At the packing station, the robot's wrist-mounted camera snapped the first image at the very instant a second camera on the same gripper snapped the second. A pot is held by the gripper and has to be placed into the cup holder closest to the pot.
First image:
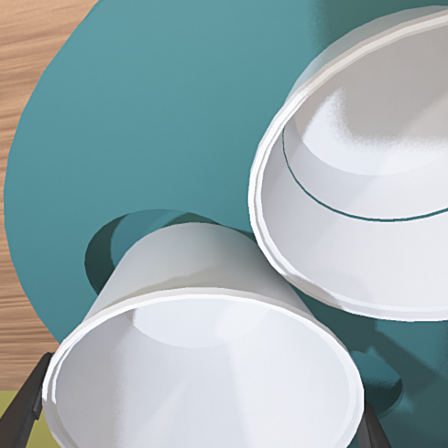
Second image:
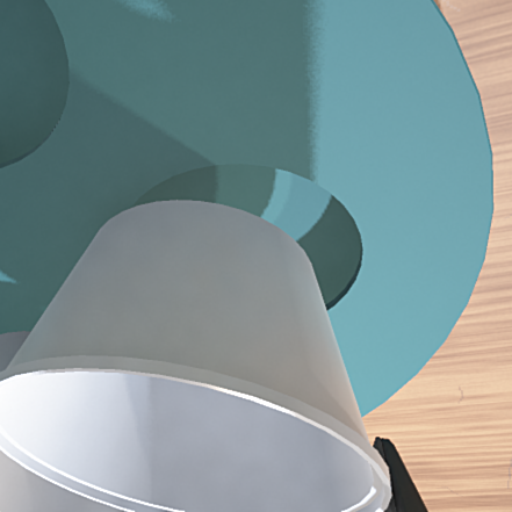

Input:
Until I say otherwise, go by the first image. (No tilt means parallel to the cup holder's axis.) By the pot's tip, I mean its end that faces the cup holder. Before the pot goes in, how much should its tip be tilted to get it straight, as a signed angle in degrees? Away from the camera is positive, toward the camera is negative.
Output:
-8°

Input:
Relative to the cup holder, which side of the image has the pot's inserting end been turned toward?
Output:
Left

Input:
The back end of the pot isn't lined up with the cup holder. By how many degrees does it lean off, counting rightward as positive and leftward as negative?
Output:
+5°

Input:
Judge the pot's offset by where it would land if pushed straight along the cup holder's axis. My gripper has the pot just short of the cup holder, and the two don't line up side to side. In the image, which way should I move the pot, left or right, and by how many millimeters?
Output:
Left, 8.1 mm
